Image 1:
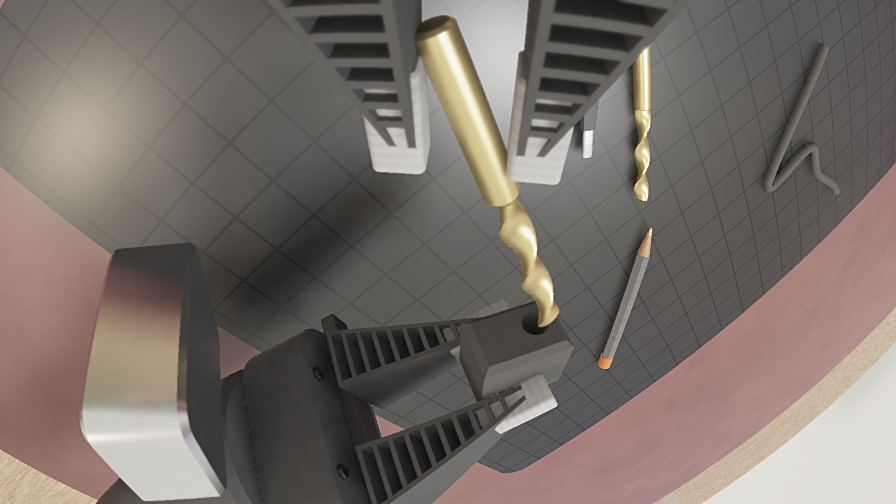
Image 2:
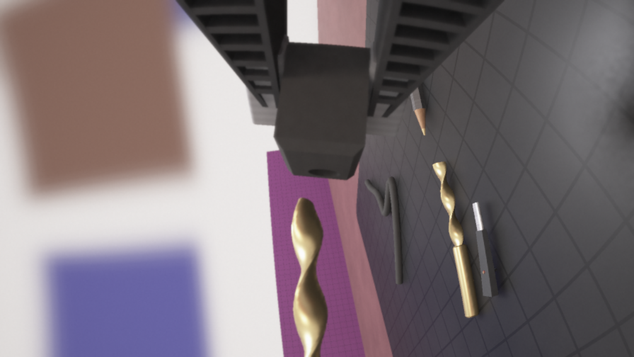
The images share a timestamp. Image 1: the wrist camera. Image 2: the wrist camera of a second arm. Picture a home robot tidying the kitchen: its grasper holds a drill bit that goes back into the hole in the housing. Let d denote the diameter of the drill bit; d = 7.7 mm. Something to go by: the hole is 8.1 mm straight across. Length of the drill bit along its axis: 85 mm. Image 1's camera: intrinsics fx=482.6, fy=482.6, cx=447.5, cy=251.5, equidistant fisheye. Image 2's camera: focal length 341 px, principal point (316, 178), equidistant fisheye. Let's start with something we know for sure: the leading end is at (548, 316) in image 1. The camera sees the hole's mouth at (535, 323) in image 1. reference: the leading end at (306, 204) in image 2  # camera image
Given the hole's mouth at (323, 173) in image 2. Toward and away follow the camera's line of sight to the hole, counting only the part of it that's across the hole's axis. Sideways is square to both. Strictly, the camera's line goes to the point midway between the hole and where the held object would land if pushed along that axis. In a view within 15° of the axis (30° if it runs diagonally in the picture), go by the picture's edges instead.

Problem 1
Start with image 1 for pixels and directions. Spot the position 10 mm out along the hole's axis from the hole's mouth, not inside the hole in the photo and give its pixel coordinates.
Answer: (540, 304)
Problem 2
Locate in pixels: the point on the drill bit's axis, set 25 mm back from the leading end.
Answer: (527, 261)
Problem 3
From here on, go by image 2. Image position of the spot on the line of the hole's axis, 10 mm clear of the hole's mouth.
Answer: (320, 212)
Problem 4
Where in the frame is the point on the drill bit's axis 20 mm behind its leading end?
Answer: (309, 281)
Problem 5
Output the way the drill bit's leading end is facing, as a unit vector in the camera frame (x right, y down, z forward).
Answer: [-0.05, -0.85, 0.52]
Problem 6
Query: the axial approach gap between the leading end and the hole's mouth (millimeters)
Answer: 8
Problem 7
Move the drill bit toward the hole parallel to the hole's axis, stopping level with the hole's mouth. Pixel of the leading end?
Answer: (309, 172)
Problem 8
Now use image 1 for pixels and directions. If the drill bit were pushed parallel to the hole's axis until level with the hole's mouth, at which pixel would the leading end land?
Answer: (543, 332)
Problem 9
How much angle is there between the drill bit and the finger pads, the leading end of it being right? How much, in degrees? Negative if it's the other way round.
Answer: 20.9
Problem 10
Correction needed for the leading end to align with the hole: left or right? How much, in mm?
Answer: 3 mm left
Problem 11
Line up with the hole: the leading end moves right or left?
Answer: Left
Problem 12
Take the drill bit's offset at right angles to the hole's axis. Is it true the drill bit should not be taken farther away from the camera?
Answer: No
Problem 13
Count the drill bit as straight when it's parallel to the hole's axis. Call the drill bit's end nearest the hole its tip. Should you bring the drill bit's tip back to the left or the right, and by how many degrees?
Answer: The left, 20.1°
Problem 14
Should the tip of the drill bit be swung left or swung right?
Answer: It should be swung left.
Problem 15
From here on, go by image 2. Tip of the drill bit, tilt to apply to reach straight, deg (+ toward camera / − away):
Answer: 19.5°
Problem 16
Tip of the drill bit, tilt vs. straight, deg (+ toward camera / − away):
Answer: -19.5°
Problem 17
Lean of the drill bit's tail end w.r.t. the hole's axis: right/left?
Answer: Right
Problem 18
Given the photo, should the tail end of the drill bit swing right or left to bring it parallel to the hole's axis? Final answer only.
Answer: Left
